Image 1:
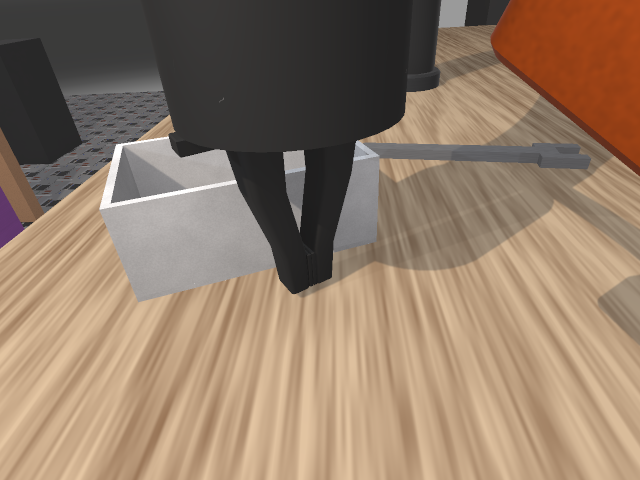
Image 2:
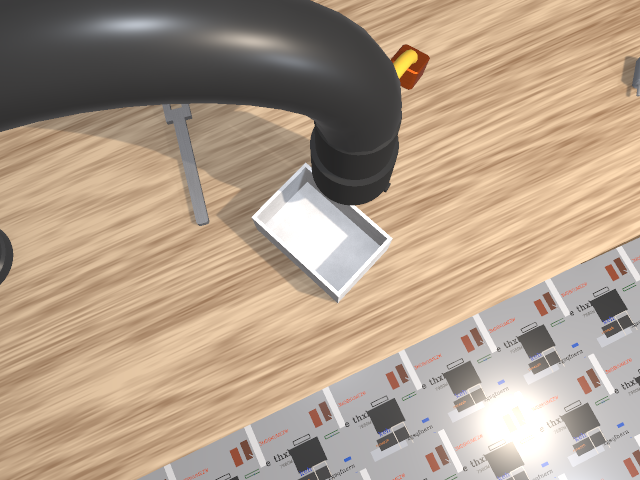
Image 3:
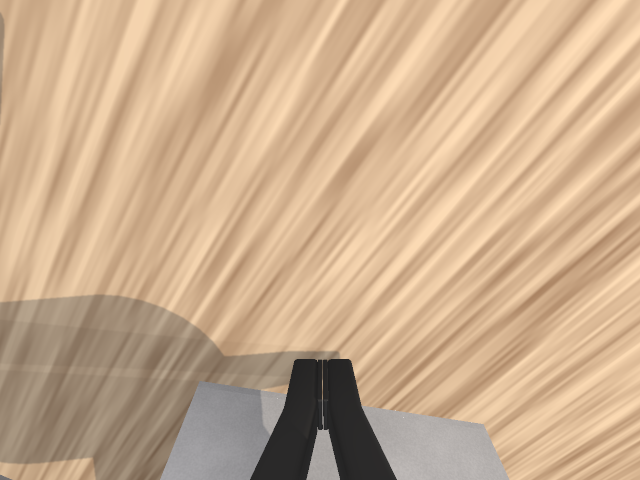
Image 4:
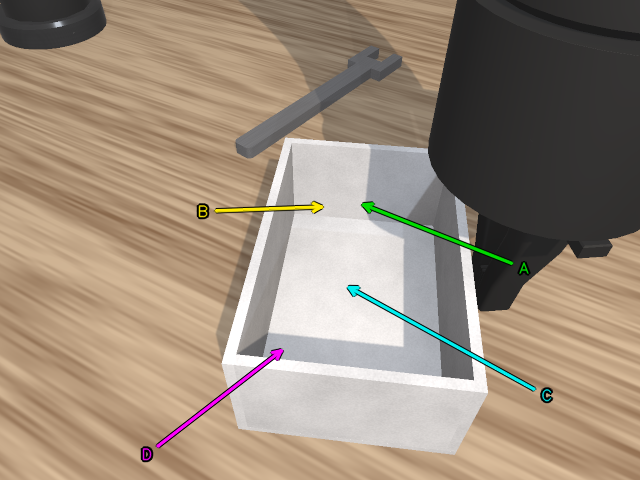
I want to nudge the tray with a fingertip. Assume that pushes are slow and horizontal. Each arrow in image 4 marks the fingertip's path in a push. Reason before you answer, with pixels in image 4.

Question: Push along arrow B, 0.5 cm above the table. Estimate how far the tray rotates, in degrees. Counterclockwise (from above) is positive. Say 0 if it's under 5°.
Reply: Center of mass: [358, 284]
Path: [216, 210] to [321, 206]
Looking along the push, its line passes 7.0 cm left of the center of mass.
Pushing on the left turns it clockwise.
Answer: -19
